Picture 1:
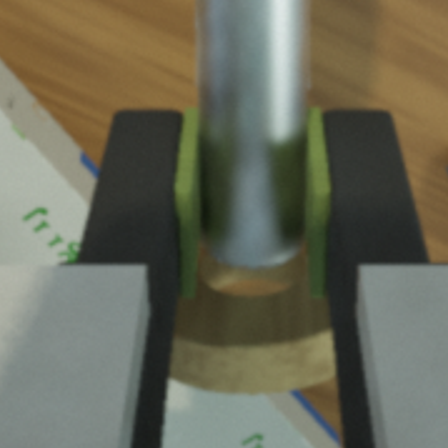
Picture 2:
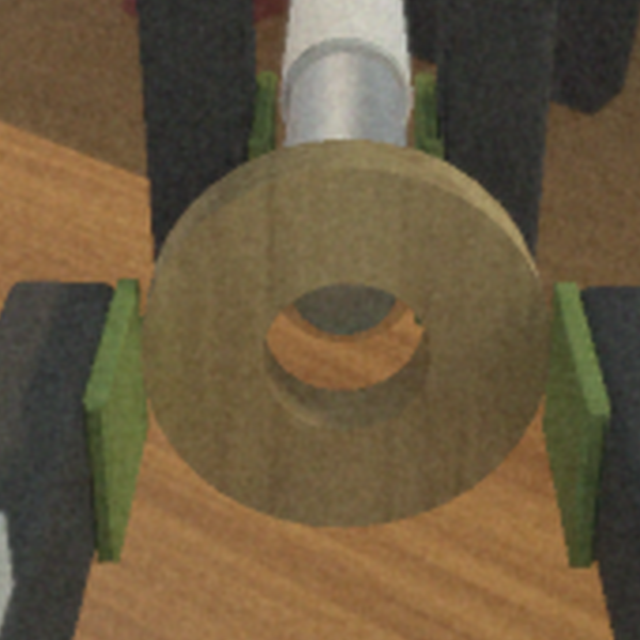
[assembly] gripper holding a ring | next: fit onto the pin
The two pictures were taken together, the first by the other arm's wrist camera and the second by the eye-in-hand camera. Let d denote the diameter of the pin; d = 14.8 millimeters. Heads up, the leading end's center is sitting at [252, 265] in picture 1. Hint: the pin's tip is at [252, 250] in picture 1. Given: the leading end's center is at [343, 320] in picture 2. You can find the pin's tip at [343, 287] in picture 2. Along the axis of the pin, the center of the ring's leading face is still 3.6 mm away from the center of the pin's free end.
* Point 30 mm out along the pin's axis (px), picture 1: [252, 421]
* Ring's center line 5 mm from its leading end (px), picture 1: [254, 294]
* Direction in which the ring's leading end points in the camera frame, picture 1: [-0.04, -0.93, -0.36]
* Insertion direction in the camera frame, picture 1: [0.00, -0.93, -0.36]
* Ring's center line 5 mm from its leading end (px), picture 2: [345, 345]
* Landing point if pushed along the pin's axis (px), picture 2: [343, 303]
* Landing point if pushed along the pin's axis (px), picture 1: [252, 243]
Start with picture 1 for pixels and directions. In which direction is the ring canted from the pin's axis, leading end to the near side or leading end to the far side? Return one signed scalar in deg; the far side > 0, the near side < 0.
0
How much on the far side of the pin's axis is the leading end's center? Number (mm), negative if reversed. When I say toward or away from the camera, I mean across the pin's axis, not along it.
2
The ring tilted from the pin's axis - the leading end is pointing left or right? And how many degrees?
Left, 2°
